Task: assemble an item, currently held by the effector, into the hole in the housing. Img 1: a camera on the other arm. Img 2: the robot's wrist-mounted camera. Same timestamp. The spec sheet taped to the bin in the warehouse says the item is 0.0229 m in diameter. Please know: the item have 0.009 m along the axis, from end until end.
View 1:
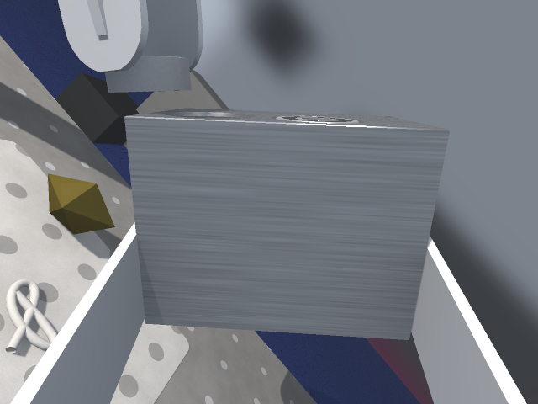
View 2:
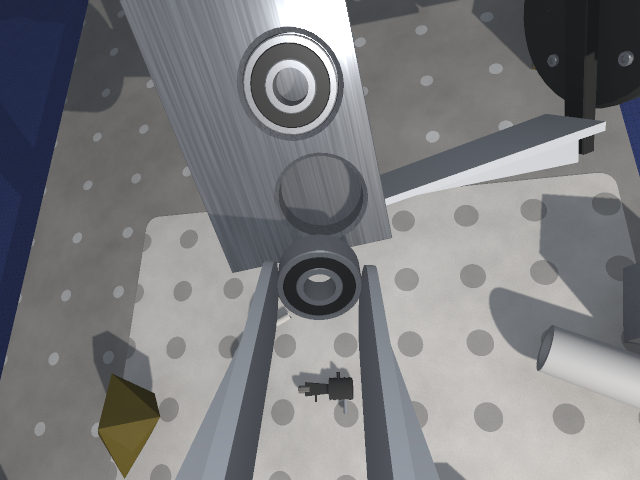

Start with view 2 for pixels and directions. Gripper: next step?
Swing the item's tail end 3 degrees toward the camera, pivoting on its leading end. Move the item 19.2 mm toward the camera. Then guide it straight in.
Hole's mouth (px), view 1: [210, 114]
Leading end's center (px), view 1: [151, 91]
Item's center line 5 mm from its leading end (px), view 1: [148, 72]
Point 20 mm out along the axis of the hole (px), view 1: [208, 35]
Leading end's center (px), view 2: [319, 269]
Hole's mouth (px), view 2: [320, 199]
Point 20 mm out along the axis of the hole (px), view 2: [319, 230]
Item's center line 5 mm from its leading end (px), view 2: [319, 279]
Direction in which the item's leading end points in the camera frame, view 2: [-0.03, -0.51, 0.86]
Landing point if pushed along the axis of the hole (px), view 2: [319, 260]
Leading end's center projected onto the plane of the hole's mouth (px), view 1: [152, 111]
